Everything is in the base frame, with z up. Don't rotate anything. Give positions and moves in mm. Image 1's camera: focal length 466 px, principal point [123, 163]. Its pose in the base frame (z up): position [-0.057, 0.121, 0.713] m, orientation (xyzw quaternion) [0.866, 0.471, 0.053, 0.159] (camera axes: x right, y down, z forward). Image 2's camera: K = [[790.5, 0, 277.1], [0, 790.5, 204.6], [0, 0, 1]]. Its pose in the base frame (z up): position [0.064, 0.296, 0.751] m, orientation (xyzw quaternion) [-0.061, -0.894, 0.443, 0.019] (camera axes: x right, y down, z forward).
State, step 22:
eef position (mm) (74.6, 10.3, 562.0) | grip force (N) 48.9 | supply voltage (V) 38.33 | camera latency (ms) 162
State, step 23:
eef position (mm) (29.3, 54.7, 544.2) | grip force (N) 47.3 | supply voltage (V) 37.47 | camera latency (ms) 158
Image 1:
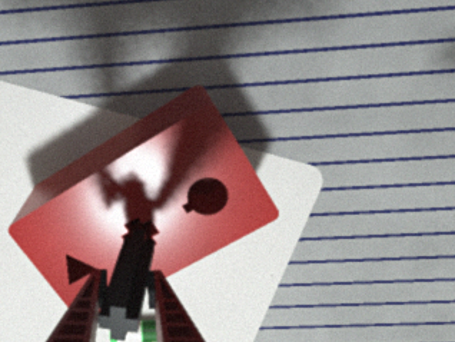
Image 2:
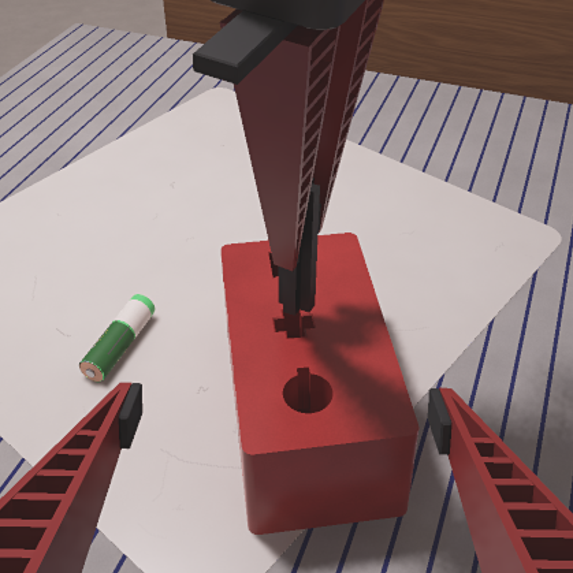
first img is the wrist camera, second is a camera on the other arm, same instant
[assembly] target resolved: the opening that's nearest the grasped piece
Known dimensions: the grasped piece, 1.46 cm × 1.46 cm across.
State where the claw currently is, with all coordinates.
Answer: (29.3, 54.7, 544.2)
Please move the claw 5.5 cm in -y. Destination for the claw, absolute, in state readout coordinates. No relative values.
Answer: (29.3, -0.3, 544.2)
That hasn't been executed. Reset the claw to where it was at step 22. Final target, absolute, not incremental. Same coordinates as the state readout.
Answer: (74.6, 10.3, 562.0)
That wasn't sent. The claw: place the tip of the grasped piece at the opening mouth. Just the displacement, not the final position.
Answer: (1.2, -0.7, -11.6)
